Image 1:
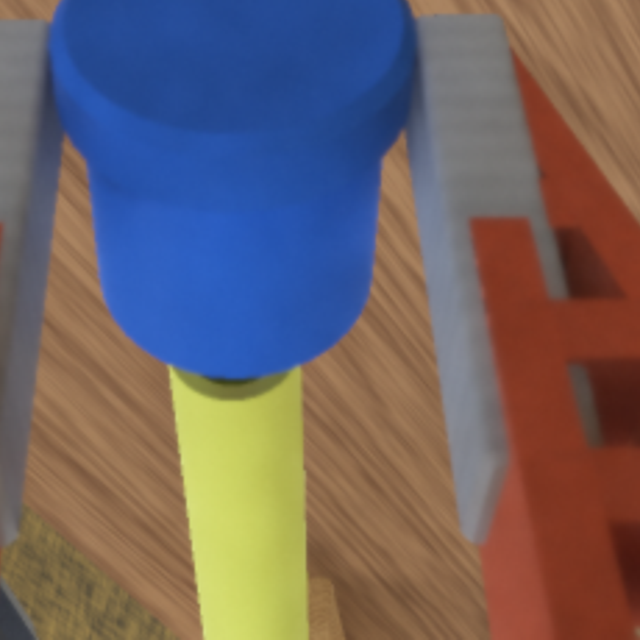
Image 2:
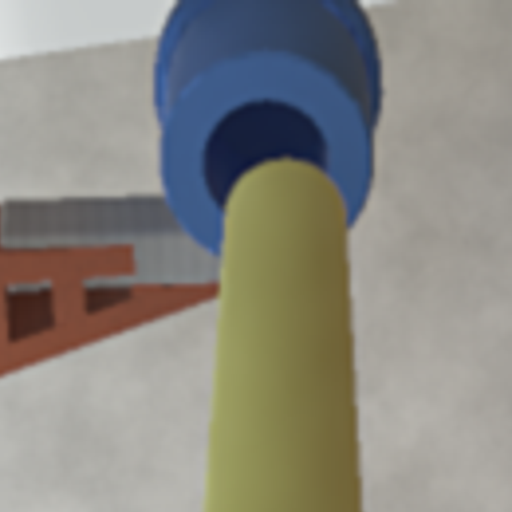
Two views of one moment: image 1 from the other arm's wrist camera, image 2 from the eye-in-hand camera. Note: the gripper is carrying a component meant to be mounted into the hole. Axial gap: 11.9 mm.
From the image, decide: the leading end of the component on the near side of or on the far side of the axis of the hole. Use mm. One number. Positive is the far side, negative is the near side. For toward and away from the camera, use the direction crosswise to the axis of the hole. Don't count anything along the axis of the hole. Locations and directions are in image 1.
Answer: +2
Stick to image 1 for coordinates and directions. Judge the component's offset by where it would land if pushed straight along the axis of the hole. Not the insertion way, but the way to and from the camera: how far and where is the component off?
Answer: 2 mm too far from the camera
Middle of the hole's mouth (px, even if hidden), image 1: [235, 264]
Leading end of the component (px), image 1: [233, 342]
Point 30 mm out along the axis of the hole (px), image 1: [238, 486]
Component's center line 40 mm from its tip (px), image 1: [252, 591]
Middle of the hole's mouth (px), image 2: [266, 166]
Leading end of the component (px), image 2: [286, 223]
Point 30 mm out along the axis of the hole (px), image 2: [264, 313]
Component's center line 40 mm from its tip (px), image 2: [283, 435]
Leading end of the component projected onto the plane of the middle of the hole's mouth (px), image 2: [286, 169]
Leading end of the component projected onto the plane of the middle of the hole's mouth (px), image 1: [231, 245]
